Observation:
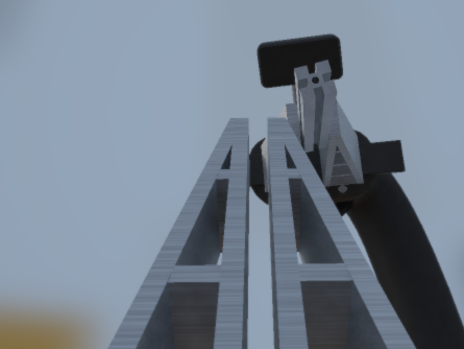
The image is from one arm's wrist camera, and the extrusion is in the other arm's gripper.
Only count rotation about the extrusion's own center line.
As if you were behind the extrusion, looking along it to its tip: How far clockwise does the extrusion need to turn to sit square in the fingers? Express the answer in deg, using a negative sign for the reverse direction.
-9
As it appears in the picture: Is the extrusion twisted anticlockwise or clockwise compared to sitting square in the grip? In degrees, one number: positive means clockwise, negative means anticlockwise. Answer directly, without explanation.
-9
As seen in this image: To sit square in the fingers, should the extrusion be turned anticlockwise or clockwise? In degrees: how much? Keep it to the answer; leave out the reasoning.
Clockwise, 9°
